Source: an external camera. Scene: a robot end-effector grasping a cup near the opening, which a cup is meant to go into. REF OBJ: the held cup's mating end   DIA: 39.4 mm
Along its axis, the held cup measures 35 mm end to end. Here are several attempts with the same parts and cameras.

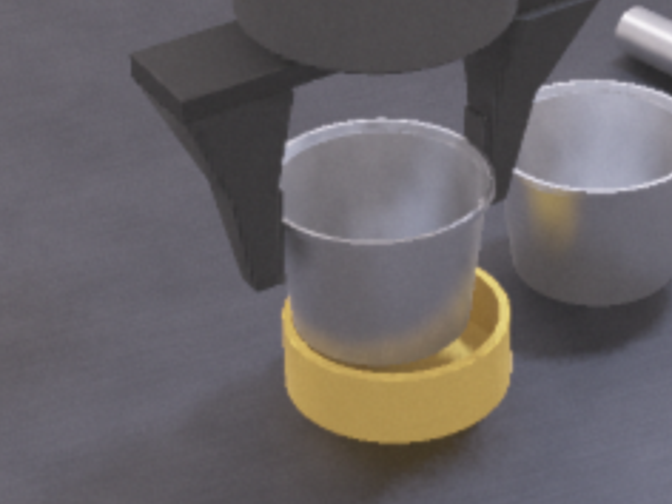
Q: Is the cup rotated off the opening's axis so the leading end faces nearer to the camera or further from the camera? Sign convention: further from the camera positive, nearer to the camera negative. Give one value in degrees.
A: 0
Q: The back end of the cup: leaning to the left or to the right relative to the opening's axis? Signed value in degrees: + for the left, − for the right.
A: 0
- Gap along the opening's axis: 0 mm

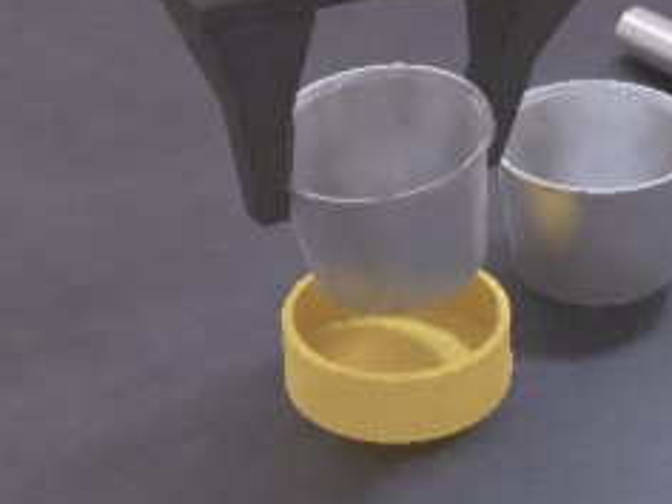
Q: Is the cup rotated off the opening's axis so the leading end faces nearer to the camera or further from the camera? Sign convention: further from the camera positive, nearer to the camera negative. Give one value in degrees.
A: 4
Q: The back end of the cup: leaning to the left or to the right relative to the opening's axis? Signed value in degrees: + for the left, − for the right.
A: 6
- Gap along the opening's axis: 10 mm

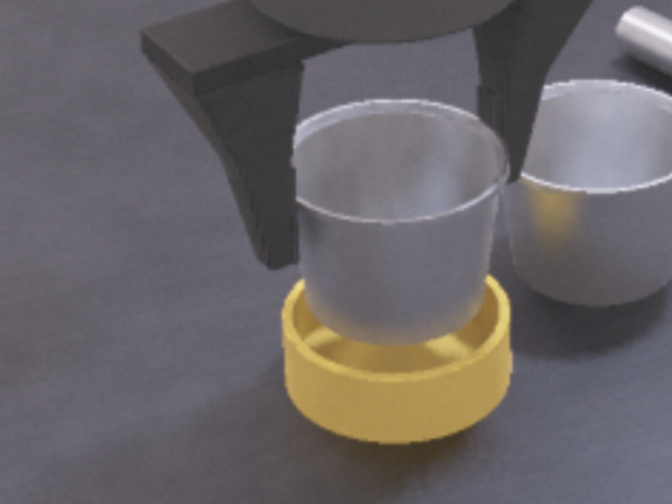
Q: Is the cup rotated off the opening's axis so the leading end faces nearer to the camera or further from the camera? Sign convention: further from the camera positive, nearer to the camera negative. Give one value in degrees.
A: 0
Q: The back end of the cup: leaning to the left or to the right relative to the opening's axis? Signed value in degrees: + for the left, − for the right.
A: 0
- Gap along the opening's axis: 5 mm
